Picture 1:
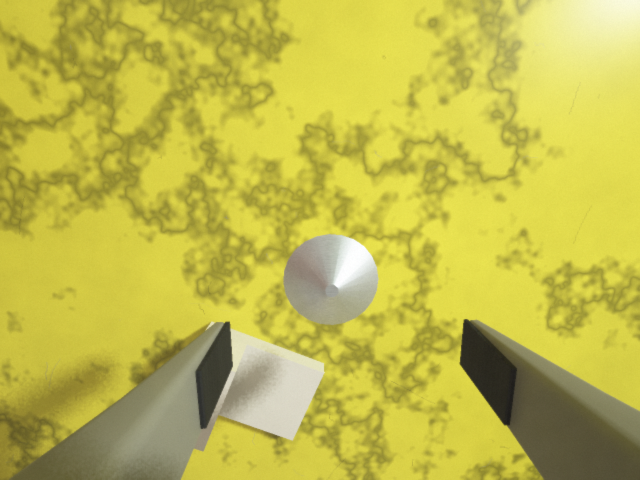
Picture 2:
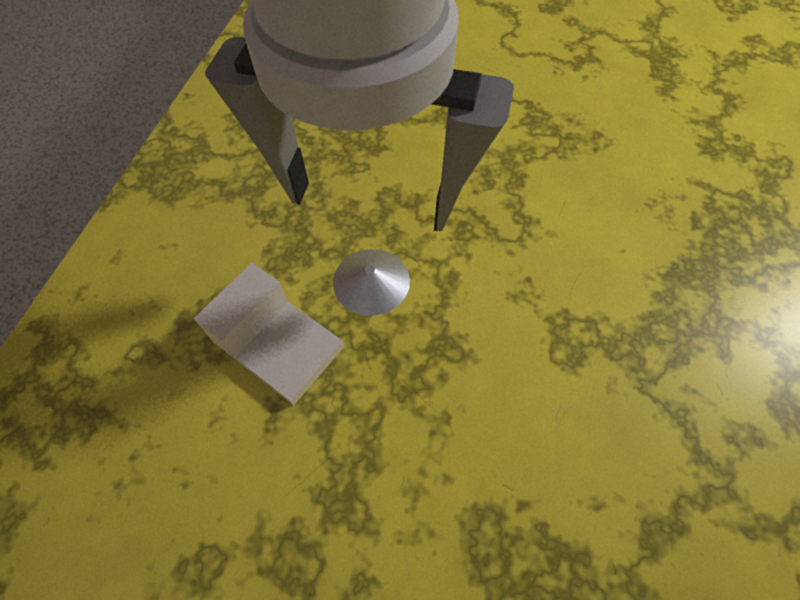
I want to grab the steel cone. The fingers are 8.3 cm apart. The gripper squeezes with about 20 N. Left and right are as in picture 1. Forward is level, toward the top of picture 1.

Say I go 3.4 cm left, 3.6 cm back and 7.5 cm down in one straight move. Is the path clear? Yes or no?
No
